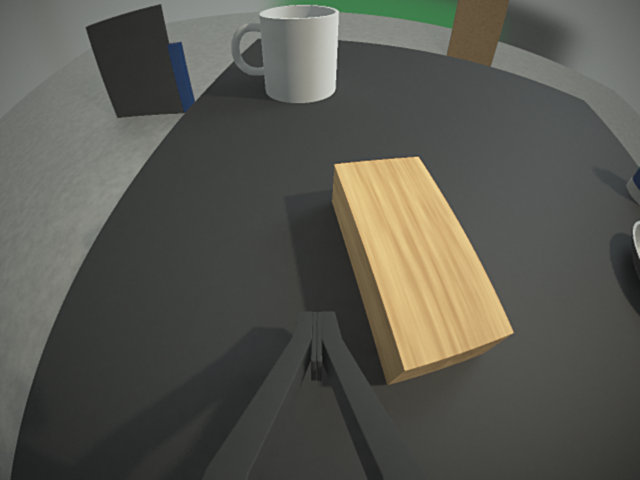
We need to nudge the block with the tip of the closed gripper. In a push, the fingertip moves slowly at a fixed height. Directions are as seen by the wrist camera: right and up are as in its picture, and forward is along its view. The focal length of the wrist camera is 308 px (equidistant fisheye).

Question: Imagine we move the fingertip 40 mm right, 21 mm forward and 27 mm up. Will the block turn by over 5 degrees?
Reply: No

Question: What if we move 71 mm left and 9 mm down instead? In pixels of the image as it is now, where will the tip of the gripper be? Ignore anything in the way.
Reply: (180, 333)

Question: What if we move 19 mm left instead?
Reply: (278, 320)

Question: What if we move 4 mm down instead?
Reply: (316, 329)

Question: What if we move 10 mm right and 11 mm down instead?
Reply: (336, 342)

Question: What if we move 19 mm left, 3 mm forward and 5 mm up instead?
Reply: (279, 308)

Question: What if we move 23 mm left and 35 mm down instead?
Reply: (271, 385)
